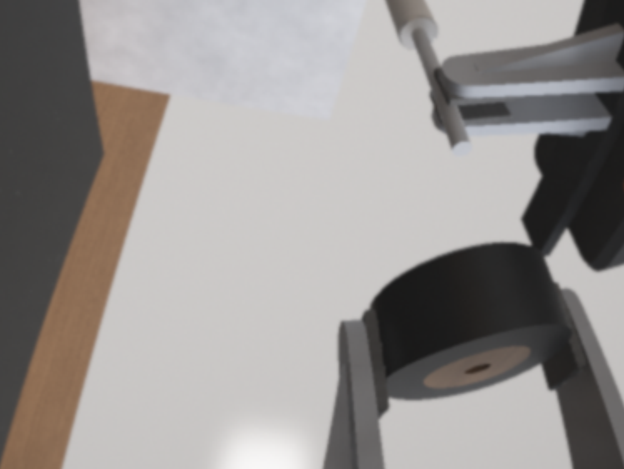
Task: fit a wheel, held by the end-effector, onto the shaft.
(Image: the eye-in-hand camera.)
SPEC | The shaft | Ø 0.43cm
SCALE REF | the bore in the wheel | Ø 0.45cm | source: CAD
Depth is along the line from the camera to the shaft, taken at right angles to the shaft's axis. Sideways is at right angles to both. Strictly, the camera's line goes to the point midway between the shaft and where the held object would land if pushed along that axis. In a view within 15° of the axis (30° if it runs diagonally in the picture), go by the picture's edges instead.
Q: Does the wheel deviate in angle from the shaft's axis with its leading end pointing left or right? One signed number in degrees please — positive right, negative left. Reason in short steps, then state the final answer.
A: Leading end at [458, 290]
10 mm back along its center line: [470, 340]
If it were straight, that would be at [468, 340]
The difference has a component of 2.4 px right
At about 5.97 px/mm, that's 2.4 / 5.97 = 0.4 mm
Its tail end leans asin(0.4 / 10) = 2° that way, so its leading end points left
So: -2
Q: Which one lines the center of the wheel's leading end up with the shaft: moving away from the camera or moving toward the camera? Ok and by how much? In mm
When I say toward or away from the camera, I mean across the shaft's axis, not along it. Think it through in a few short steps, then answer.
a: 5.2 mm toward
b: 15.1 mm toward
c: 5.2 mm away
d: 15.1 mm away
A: Leading end at [458, 290], shaft at [462, 149]
Gap along the axis ≈ 27.7 mm
Pushed straight on, it lands at [431, 176]
Its miss has a component of 16.1 px away from the camera
Scale that way ≈ 3.07 px/mm
Offset = 16.1 / 3.07 = 5.2 mm
So: a
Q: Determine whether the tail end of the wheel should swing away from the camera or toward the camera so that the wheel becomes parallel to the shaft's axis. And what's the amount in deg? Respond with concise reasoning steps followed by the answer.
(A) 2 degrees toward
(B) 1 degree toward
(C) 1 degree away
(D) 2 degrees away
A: If it were straight, the wheel would be seen about 64° from end-on
It's seen about 66° from end-on
Its tail end leans 66 - 64 = 2° away from the camera, so its leading end points toward the camera
So: A
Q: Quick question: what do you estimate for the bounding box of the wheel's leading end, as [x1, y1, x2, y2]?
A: [368, 238, 543, 328]
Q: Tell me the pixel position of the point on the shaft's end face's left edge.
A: [452, 152]
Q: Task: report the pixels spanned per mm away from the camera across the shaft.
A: 3.2
